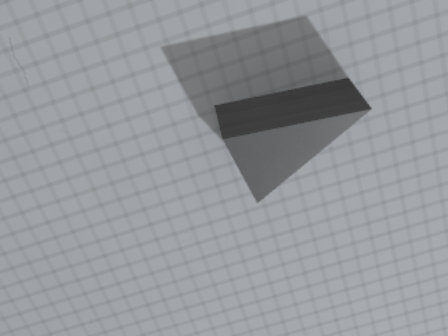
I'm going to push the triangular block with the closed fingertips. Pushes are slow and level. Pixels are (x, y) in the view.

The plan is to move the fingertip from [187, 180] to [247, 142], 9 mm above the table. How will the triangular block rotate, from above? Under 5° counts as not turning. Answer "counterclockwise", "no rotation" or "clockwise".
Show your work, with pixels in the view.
In the view, it goes mostly right.
The center of mass is at [275, 133]. Projected to the push's height, it's at [272, 124].
The push's line passes through the center of mass.
Pushing right, through the center of mass, slides it with almost no turn.
Answer: no rotation
